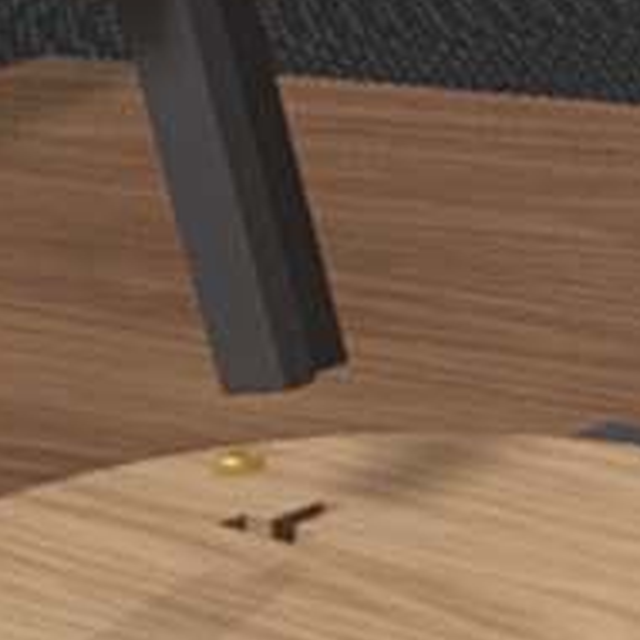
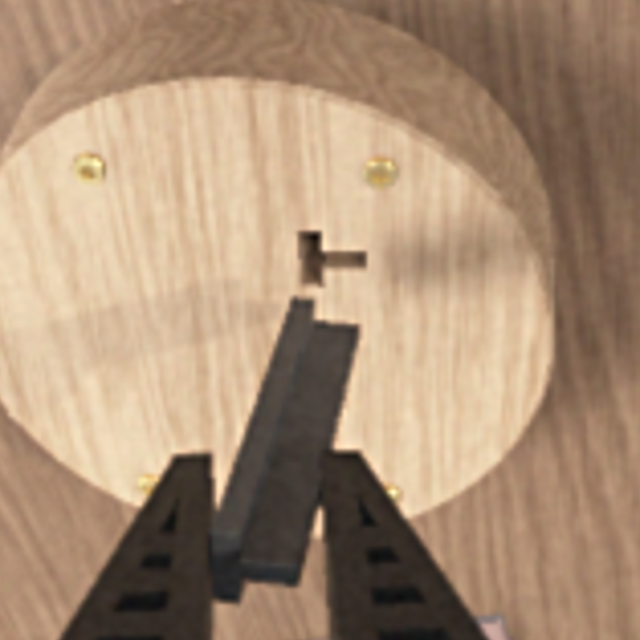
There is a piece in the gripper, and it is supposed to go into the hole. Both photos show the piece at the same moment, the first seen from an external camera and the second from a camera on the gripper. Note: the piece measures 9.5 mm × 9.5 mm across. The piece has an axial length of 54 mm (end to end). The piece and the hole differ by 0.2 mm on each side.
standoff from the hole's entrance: 13 mm

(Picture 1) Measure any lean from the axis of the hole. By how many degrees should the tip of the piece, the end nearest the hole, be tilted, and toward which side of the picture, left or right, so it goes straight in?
9° to the left

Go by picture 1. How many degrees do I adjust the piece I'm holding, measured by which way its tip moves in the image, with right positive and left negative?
-9°
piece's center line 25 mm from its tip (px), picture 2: (297, 425)

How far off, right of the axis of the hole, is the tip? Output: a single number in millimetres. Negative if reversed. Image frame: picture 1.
1

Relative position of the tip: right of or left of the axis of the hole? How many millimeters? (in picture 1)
1 mm right
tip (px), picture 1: (297, 378)
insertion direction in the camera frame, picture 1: [0.09, 0.93, 0.34]
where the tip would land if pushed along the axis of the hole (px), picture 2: (334, 271)

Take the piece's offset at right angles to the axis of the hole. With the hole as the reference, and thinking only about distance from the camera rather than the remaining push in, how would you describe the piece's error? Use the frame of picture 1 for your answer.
Closer to the camera than the target

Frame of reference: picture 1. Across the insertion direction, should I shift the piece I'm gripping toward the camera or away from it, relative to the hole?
I should shift it away from the camera.
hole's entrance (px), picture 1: (293, 518)
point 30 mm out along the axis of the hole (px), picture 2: (310, 403)
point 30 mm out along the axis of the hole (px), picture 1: (261, 183)
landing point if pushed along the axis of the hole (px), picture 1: (310, 522)
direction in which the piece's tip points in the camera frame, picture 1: [0.25, 0.95, 0.21]
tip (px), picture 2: (325, 329)
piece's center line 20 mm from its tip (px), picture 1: (238, 152)
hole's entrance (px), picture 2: (332, 259)

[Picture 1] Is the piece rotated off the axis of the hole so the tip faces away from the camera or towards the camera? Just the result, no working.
towards

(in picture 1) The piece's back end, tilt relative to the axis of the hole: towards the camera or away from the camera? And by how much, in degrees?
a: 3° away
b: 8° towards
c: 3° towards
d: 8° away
d

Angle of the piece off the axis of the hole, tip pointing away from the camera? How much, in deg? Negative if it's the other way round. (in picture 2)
12

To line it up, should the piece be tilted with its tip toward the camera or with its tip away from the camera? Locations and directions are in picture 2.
Tilt it 12° with its tip toward the camera.

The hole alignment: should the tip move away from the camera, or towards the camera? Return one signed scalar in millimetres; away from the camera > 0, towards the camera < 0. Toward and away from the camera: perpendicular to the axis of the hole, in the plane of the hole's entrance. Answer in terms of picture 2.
-2

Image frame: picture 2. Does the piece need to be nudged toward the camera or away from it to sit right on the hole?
Toward it
